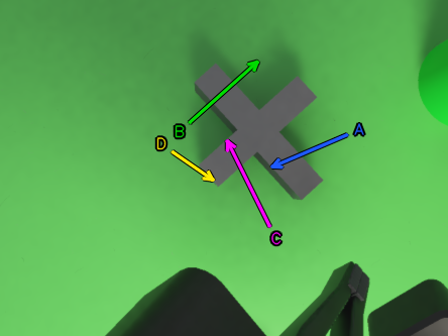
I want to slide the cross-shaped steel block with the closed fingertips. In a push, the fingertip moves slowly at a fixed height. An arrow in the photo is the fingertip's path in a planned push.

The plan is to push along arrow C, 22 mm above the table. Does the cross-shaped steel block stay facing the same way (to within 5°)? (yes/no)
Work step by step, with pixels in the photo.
The push goes from [269, 226] to [227, 141].
In the photo, it goes mostly up.
The center of mass is at [255, 133].
The push's line passes left of the center of mass.
Pushing up, left of the center of mass, turns it clockwise.
Answer: no
